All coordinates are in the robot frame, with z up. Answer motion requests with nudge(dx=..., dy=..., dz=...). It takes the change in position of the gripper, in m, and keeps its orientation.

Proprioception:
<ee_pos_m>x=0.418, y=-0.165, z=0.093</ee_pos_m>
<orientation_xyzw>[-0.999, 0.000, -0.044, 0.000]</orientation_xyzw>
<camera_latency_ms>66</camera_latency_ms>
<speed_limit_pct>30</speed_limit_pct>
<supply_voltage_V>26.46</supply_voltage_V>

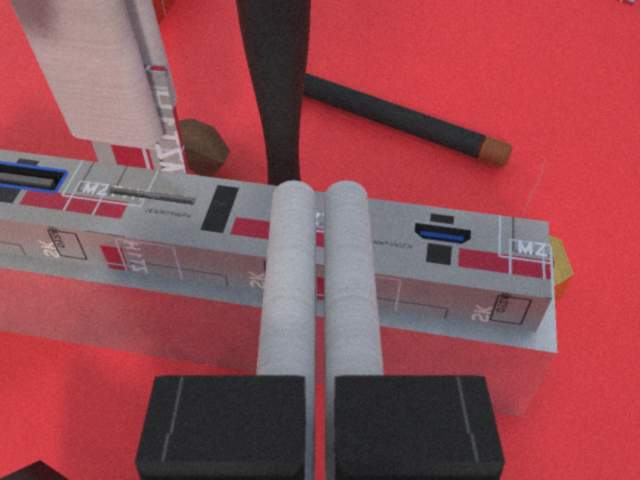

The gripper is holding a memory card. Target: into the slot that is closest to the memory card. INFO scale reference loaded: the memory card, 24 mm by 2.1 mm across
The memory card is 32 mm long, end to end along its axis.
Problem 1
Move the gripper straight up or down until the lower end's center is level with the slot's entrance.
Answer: nudge(dx=0.000, dy=0.000, dz=-0.011)

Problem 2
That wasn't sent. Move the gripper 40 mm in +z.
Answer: nudge(dx=0.000, dy=0.000, dz=0.040)
